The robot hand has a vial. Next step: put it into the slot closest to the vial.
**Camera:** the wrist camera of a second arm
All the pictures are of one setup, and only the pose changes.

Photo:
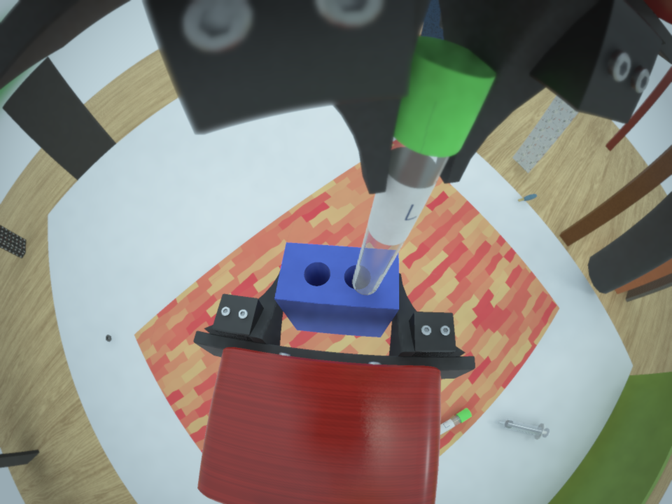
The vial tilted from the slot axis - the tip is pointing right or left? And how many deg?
Left, 4.3°
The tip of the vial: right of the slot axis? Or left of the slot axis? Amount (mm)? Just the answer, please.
Right, 4 mm
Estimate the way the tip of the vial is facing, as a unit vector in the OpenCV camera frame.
[-0.04, 0.43, 0.90]
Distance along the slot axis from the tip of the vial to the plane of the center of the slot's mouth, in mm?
5 mm

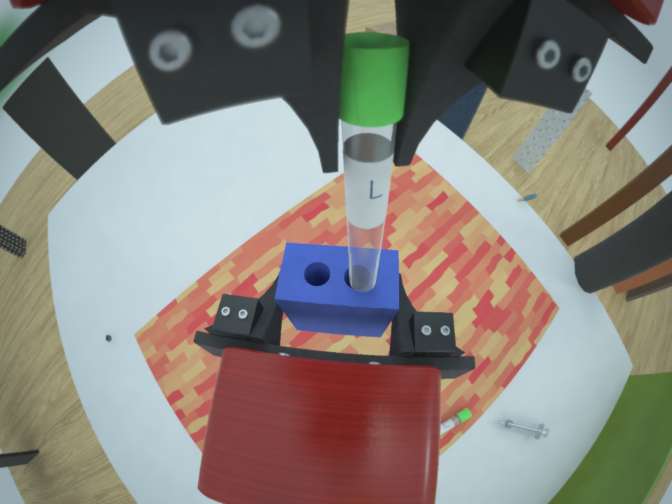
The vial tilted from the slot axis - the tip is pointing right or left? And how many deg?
Right, 2.4°
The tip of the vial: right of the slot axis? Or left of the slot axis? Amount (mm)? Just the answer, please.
Right, 2 mm
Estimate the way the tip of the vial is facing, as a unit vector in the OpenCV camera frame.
[0.06, 0.52, 0.85]
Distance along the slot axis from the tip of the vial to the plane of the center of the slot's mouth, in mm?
3 mm

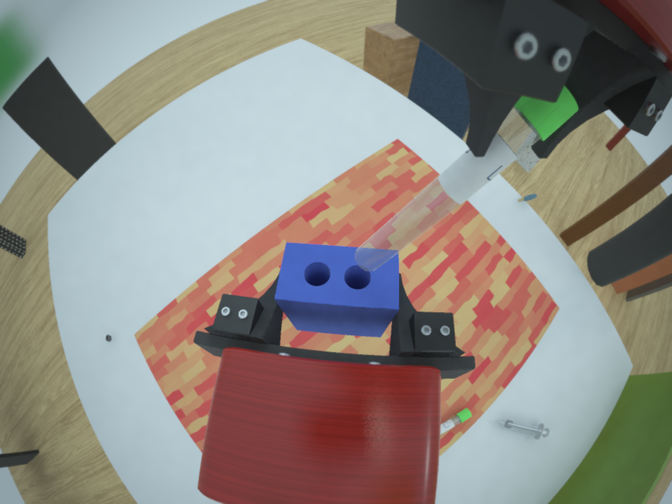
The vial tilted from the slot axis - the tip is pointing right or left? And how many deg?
Left, 31.3°
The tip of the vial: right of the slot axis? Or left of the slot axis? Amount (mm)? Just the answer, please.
Right, 2 mm
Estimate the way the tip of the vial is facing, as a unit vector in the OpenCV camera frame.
[-0.52, 0.50, 0.70]
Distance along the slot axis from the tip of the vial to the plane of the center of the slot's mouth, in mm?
12 mm

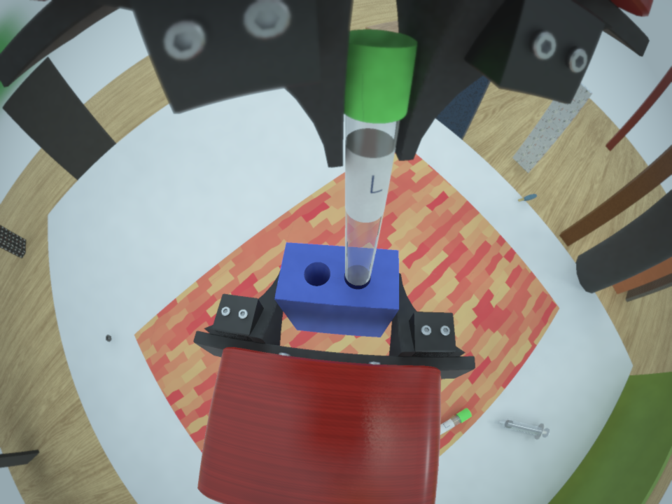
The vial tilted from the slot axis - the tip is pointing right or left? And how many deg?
0.0°
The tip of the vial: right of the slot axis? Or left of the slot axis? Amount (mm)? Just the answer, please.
0 mm
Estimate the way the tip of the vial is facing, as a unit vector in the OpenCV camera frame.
[0.03, 0.49, 0.87]
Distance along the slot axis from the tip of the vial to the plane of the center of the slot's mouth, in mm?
3 mm
